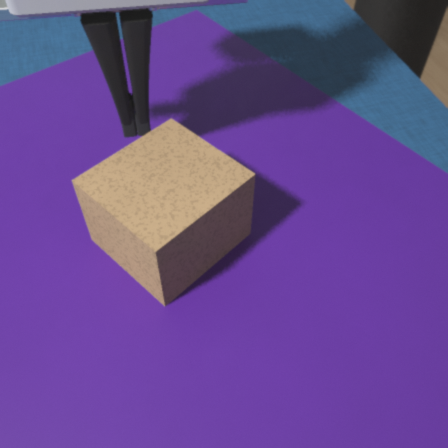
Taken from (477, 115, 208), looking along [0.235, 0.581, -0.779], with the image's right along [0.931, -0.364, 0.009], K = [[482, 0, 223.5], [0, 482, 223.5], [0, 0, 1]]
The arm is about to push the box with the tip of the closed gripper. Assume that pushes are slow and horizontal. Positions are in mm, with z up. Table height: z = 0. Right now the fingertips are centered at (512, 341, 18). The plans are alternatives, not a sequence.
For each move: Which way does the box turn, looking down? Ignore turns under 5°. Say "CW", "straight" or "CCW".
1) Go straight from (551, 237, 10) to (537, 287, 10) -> CCW
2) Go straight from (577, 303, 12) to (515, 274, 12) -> straight
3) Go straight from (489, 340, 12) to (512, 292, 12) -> CW
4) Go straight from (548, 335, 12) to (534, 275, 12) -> CW
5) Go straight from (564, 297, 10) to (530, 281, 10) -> straight
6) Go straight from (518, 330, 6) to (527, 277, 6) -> CW
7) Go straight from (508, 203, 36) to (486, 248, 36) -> CW
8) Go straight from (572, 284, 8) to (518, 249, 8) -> CW
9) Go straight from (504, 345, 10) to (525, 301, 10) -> CW
